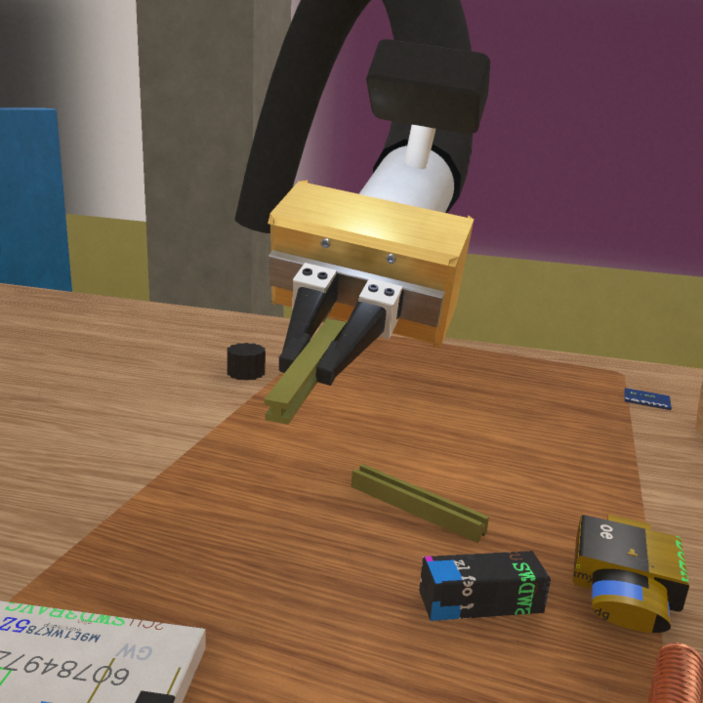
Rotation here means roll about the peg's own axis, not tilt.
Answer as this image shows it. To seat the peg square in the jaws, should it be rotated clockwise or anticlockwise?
Clockwise
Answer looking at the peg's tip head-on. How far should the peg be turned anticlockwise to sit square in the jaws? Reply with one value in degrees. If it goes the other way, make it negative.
-6
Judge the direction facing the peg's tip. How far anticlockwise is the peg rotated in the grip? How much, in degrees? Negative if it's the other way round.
6
